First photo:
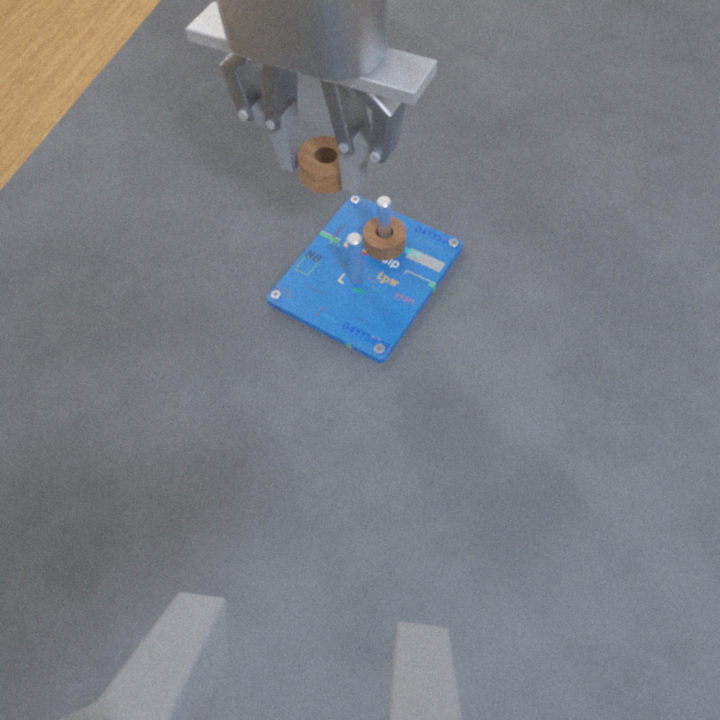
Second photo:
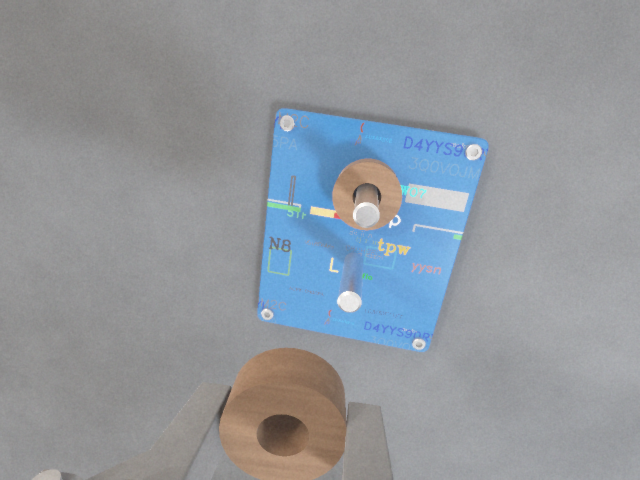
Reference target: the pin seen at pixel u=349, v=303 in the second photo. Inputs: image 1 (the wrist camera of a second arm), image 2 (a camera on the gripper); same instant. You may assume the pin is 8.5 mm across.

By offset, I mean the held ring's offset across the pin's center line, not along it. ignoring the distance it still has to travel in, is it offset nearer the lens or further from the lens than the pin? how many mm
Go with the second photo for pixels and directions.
further from the lens, 3.4 mm

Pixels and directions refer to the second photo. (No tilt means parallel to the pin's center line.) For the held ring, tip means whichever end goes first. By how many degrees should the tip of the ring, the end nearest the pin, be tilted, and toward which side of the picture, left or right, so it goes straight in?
5.3° to the right

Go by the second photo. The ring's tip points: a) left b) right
a

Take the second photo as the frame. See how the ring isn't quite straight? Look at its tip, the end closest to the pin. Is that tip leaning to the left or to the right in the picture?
Left

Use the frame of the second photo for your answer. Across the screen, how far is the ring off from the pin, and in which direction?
11.9 mm to the left

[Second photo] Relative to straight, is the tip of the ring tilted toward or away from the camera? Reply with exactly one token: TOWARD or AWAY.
AWAY

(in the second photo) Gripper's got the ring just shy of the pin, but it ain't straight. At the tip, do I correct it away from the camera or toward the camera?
Toward
